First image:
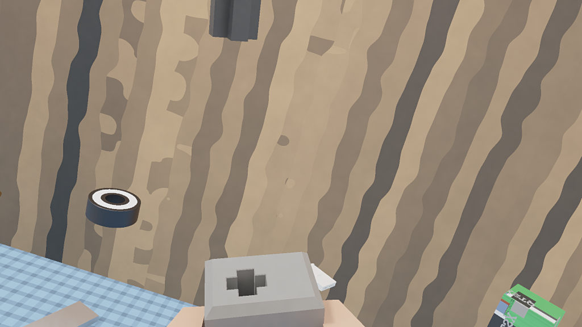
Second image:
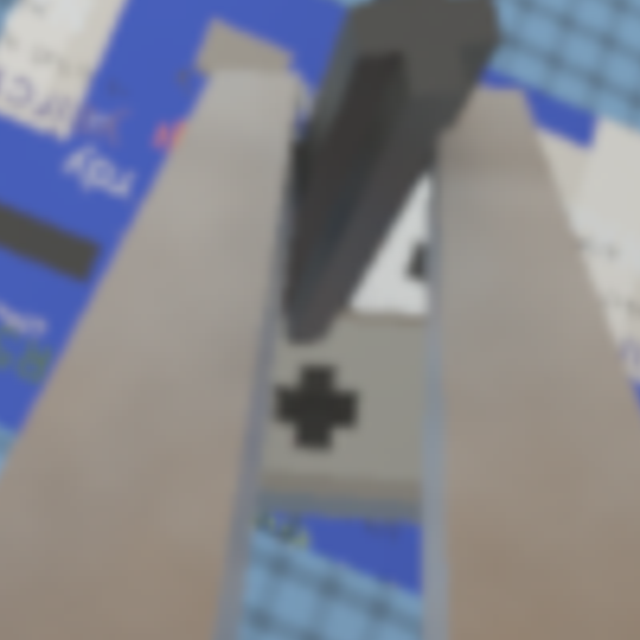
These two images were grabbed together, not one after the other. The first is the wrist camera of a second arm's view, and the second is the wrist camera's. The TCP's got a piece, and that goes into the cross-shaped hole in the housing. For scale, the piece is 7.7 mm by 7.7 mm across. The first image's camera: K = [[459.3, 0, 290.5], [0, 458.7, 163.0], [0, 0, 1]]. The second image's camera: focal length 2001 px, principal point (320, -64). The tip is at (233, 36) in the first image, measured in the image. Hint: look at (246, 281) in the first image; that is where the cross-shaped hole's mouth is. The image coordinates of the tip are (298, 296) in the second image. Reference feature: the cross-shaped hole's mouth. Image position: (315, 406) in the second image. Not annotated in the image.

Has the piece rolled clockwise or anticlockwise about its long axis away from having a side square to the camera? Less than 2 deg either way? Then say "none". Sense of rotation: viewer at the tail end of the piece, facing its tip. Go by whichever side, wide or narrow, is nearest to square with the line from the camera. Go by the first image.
anticlockwise
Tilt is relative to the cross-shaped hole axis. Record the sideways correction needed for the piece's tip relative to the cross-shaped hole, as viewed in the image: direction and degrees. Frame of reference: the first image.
Right, 7°
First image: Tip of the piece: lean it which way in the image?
Right
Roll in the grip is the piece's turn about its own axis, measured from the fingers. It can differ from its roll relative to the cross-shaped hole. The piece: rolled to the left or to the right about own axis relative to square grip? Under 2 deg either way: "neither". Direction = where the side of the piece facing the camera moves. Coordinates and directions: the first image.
right
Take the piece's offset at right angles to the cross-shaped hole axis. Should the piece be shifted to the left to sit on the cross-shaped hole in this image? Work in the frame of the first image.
No
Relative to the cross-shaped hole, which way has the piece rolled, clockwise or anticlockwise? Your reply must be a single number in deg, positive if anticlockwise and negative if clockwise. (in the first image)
+13
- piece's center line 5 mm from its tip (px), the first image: (235, 5)
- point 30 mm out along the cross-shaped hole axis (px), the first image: (243, 157)
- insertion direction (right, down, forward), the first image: [-0.02, 0.90, 0.43]
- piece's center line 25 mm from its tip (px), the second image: (337, 213)
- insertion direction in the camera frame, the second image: [0.00, 0.39, 0.92]
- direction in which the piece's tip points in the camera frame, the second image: [-0.11, 0.39, 0.91]
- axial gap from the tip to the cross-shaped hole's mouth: 53 mm
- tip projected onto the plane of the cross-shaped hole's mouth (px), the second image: (303, 413)
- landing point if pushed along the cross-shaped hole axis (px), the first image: (241, 284)
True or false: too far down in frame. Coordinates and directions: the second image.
True
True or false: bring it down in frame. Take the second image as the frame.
False
